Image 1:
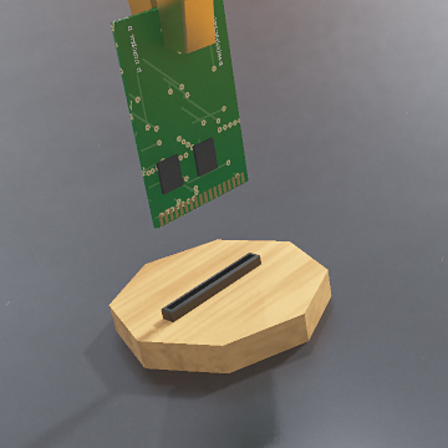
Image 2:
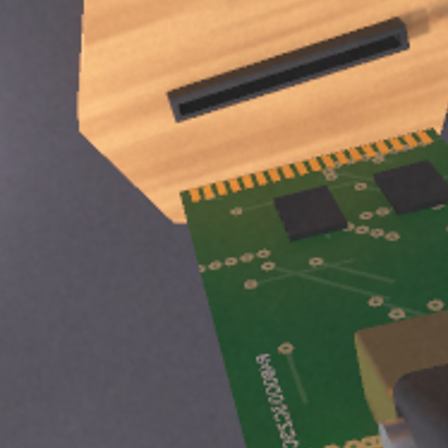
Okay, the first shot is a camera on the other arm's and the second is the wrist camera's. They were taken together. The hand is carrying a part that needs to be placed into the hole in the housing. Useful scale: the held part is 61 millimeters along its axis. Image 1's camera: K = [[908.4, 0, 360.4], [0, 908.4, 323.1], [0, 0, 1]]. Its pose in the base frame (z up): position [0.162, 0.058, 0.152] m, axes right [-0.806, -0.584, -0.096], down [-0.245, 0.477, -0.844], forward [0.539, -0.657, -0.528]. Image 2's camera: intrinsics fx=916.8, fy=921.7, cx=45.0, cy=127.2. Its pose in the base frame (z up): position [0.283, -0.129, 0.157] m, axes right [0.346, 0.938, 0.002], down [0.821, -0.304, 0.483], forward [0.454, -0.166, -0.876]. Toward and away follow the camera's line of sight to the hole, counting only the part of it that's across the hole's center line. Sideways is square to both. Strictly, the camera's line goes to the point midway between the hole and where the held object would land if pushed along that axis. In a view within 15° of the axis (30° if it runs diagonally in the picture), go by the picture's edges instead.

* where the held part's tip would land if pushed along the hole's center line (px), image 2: [268, 88]
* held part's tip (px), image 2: [304, 164]
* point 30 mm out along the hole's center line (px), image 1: [194, 195]
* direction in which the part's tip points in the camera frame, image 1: [0.06, 0.82, 0.57]
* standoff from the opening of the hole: 25.2 mm
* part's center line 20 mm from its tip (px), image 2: [343, 235]
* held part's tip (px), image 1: [203, 203]
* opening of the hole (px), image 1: [212, 280]
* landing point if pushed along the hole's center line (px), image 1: [217, 274]
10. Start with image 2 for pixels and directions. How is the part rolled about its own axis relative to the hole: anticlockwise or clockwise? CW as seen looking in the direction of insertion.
clockwise
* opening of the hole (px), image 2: [288, 75]
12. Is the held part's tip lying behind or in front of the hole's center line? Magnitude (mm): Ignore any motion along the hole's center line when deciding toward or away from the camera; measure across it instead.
0.6 mm behind
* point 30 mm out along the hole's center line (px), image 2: [336, 166]
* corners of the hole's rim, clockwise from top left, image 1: [165, 307], [249, 253], [255, 255], [171, 309]
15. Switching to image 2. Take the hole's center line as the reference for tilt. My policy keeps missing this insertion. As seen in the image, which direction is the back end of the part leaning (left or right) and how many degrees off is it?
Right, 2 degrees
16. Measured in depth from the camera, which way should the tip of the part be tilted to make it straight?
Toward the camera
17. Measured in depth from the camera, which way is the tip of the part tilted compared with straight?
Away from the camera
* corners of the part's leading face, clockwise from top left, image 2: [179, 191], [432, 127], [433, 136], [181, 200]
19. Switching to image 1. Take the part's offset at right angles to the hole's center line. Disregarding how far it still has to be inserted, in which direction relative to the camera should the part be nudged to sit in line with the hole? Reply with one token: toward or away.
toward
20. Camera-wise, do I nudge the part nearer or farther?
nearer
